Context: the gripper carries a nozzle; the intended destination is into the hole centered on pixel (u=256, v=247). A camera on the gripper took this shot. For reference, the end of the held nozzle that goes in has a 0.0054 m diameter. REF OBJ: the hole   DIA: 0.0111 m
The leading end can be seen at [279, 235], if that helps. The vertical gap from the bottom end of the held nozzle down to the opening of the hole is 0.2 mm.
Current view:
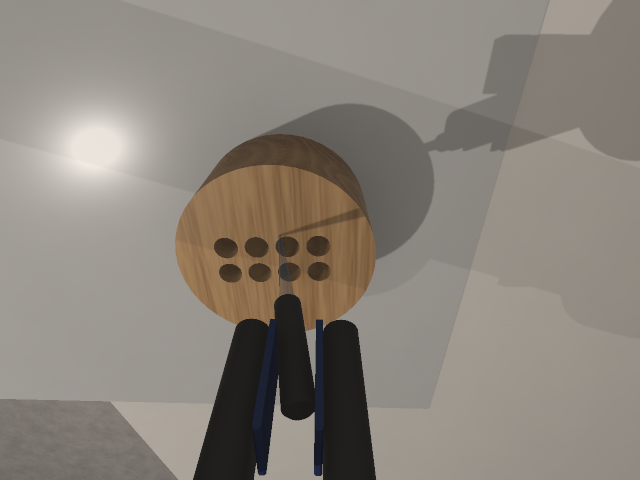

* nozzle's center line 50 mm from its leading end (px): [287, 308]
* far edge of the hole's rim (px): [254, 257]
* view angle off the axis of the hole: 33.0°
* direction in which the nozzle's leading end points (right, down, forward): [-0.15, -0.50, 0.86]
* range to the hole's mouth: 17.2 cm
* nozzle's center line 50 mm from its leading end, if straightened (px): [265, 309]
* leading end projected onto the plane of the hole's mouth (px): [279, 235]
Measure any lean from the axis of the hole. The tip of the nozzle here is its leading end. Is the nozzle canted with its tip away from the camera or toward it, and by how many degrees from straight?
Tip away from the camera, 2.7°
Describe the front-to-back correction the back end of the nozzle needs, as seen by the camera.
Leaning away from the camera
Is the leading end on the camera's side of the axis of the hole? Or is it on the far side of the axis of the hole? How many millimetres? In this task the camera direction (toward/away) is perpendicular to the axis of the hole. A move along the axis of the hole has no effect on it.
camera's side, 9.1 mm
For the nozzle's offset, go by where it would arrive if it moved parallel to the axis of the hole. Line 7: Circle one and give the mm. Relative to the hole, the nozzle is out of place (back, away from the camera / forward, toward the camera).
Forward, toward the camera, 9.1 mm
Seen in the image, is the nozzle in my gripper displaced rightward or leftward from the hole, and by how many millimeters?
Rightward, 8.9 mm
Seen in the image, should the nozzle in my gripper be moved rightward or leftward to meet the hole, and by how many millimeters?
Leftward, 8.9 mm
